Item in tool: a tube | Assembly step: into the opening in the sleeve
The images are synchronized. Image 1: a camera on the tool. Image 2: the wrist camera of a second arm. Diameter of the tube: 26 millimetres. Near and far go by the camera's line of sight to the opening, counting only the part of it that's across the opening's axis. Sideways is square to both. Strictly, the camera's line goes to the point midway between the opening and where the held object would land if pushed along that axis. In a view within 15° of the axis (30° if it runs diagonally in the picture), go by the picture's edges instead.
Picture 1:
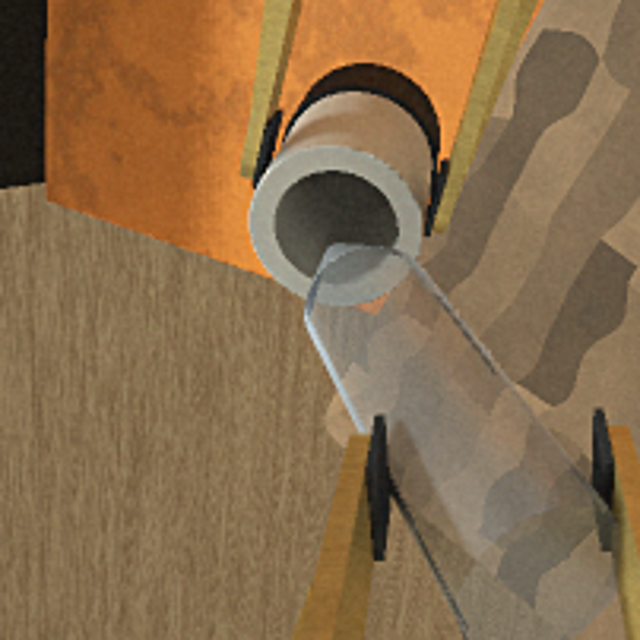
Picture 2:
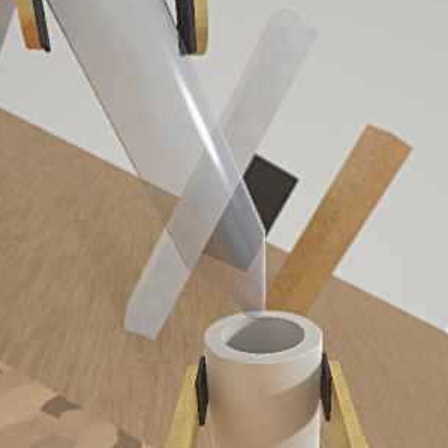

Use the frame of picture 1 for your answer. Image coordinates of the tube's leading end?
(339, 256)
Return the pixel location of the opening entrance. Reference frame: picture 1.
(336, 229)
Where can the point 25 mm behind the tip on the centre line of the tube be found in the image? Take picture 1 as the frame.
(372, 309)
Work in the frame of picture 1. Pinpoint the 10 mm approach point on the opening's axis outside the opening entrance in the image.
(330, 245)
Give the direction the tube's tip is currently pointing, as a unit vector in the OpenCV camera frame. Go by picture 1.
[-0.44, -0.47, 0.77]
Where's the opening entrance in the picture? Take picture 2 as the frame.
(263, 333)
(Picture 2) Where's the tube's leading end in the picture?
(256, 312)
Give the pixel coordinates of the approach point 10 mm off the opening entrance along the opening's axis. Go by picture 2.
(262, 304)
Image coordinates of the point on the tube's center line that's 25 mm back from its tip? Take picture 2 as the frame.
(223, 243)
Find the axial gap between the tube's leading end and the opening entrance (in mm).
5.7
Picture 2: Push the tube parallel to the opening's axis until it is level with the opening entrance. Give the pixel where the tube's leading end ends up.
(256, 328)
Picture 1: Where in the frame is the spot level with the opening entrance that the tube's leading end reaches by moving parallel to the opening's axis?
(342, 247)
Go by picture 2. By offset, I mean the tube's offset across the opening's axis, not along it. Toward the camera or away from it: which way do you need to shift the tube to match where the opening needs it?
Toward
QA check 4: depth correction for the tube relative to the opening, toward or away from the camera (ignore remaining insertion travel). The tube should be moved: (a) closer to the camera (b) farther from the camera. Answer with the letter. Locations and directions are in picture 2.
a
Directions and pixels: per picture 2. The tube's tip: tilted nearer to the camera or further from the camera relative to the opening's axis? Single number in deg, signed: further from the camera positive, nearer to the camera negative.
2
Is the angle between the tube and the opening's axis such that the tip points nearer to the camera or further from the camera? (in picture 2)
Further
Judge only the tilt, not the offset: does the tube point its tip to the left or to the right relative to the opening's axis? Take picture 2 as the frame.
Right
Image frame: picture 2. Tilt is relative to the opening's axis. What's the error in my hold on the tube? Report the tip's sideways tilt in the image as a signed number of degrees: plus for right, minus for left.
22°
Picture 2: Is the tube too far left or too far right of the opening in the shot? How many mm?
Left, 2.1 mm
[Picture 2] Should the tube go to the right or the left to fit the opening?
It should go to the right.
